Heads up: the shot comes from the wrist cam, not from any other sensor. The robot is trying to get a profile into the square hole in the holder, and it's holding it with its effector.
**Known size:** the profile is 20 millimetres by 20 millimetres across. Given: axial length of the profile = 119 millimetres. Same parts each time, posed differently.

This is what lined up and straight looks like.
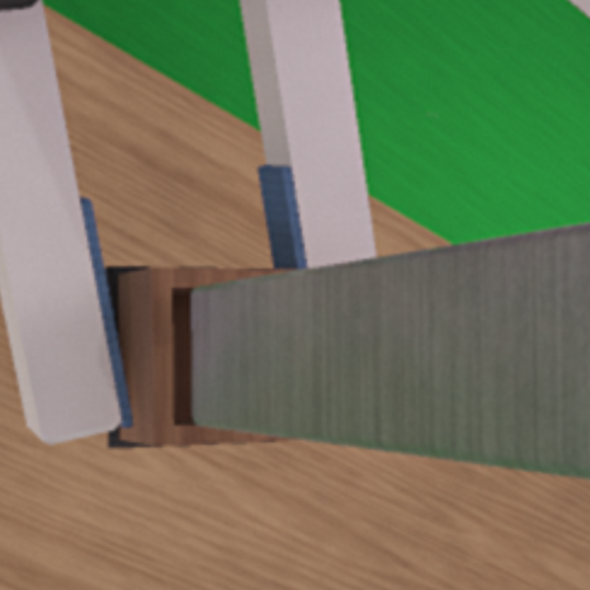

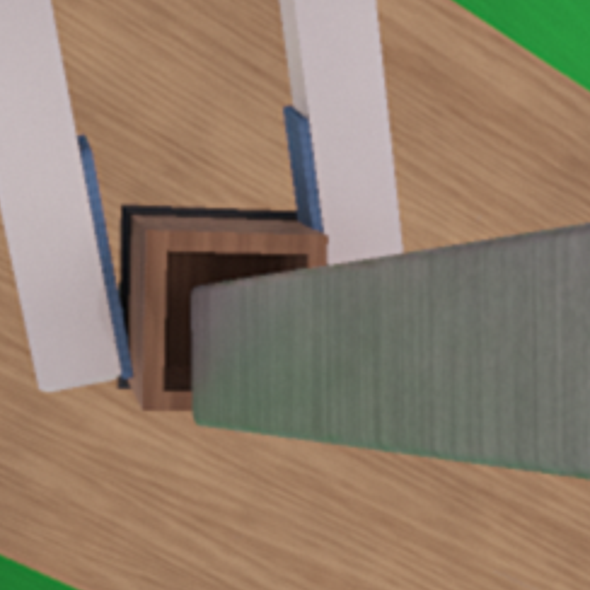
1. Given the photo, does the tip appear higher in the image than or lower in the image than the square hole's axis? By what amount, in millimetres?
4.5 mm lower
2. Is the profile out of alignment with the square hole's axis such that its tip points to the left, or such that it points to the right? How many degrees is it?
9° left

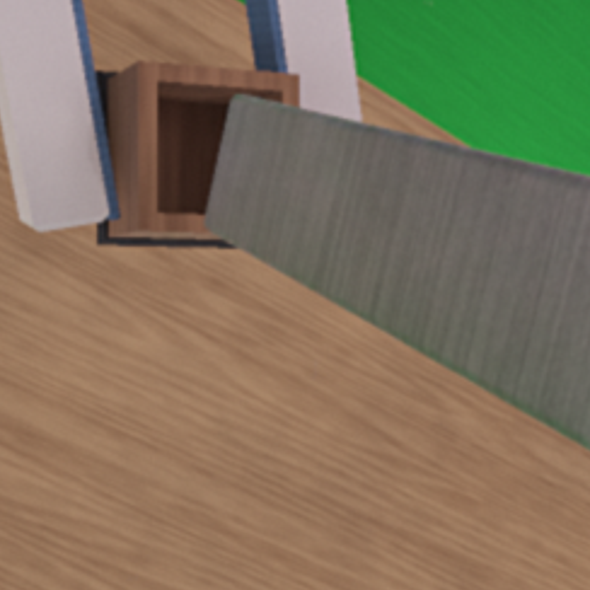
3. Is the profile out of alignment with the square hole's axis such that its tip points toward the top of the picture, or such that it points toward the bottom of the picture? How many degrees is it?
10° up

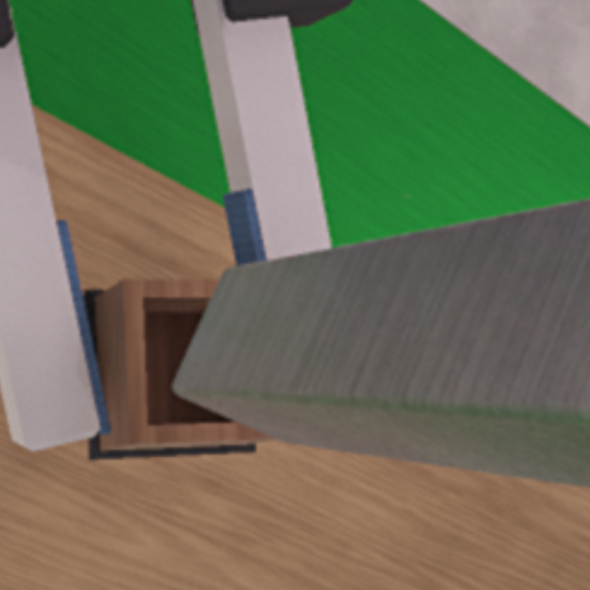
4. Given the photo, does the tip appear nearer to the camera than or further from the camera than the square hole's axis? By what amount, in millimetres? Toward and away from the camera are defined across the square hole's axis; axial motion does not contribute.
0.9 mm nearer
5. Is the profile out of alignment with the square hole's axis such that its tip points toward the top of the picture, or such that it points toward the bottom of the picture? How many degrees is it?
6° up

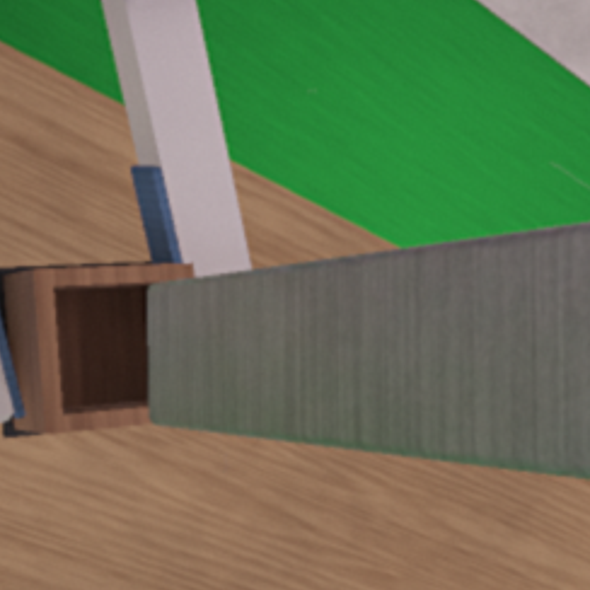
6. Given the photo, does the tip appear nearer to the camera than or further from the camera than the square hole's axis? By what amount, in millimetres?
3.0 mm further
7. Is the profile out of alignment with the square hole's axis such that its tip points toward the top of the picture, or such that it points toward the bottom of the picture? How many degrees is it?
0°

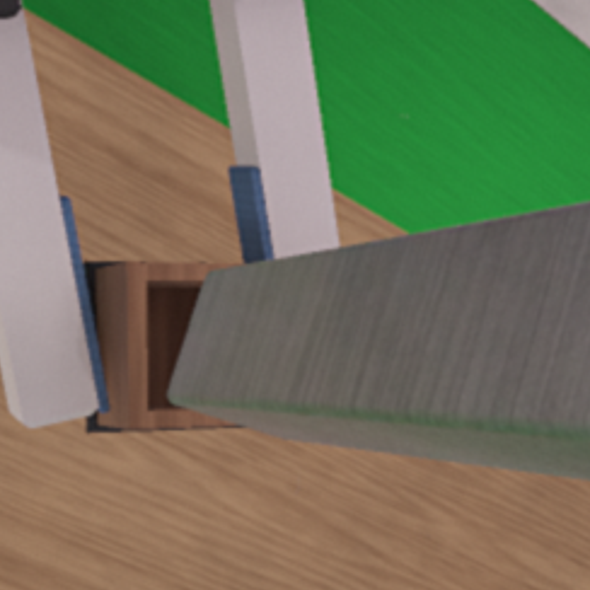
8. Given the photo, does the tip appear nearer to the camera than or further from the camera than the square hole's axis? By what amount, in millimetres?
1.8 mm nearer
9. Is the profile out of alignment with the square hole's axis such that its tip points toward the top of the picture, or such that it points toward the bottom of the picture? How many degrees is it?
0°
